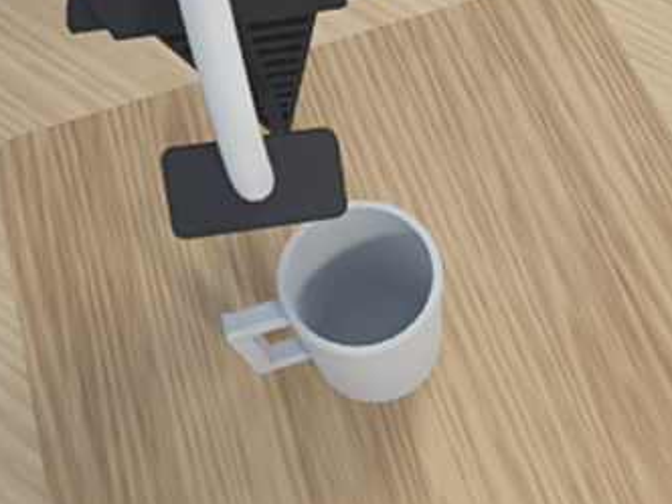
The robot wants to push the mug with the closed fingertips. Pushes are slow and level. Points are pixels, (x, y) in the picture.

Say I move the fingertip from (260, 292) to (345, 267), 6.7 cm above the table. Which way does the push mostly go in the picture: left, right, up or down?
right

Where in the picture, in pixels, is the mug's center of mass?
(357, 317)

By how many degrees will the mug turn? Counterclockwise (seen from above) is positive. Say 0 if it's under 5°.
-31
